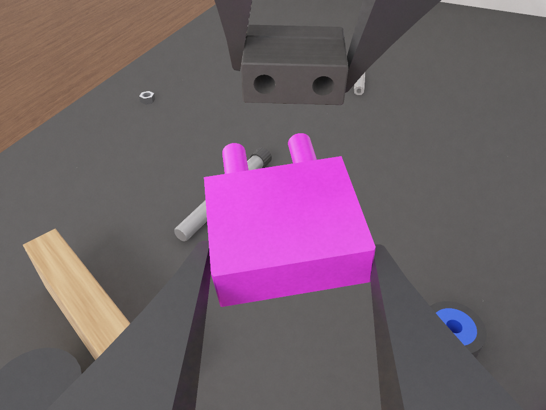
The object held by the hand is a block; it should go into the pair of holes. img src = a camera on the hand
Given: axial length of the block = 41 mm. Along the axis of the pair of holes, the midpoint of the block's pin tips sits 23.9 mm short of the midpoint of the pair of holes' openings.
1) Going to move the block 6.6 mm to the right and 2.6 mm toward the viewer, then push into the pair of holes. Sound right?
No. Swing the block's tail end 11 degrees to the left, pivoting on its leading end. Twist it 4 degrees clockwise, as seen from its tail end. Then make that move, and guide it straight in.
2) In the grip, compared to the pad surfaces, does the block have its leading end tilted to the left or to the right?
Left
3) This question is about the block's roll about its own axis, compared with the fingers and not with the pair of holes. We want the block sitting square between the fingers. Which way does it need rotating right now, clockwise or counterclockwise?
It needs rotating clockwise, by 3°.
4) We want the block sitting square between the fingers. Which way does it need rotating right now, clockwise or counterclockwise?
It needs rotating clockwise, by 3°.
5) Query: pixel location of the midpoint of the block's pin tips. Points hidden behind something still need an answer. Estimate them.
[266, 145]
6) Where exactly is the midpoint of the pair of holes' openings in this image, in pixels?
[293, 85]
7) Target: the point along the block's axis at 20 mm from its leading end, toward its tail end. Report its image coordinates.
[278, 203]
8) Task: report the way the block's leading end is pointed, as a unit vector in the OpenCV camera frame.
[-0.15, -0.72, 0.68]
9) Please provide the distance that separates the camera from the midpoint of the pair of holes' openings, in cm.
13.9 cm
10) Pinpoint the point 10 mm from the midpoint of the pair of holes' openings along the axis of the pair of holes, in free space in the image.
[293, 105]
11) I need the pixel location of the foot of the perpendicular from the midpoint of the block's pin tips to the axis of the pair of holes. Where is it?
[293, 138]
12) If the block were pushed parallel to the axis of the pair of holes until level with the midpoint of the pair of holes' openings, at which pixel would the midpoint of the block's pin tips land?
[270, 92]
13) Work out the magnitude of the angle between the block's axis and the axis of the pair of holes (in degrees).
11 degrees
